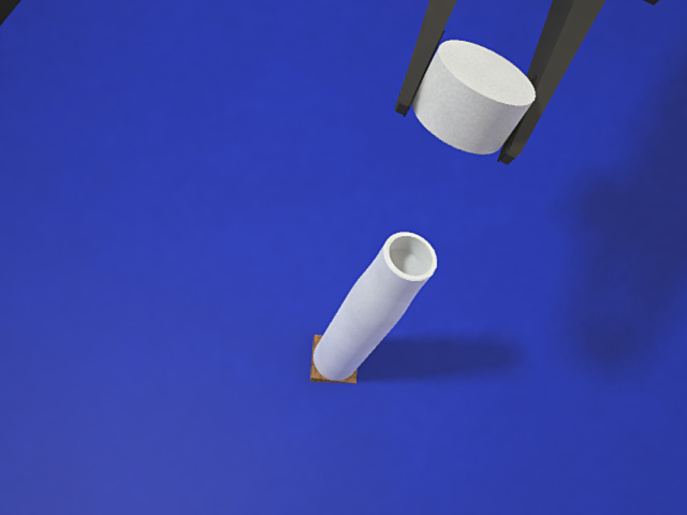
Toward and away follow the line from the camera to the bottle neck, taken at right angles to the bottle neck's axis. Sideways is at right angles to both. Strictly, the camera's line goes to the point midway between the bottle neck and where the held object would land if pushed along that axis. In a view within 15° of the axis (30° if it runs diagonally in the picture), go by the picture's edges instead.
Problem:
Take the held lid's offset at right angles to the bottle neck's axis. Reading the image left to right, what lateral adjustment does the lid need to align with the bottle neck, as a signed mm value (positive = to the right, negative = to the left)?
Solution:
+12.4 mm
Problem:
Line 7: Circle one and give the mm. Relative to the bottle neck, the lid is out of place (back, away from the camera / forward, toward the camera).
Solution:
Forward, toward the camera, 7.7 mm
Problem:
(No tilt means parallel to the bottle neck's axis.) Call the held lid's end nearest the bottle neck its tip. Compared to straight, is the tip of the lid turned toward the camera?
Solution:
Yes
